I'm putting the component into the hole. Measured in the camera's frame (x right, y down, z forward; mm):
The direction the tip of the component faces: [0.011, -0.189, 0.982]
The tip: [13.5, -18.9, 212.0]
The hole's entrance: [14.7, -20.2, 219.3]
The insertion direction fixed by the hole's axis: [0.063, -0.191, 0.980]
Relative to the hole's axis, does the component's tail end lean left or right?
Right
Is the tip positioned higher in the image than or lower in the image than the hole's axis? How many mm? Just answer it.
0 mm
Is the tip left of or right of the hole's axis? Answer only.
Left
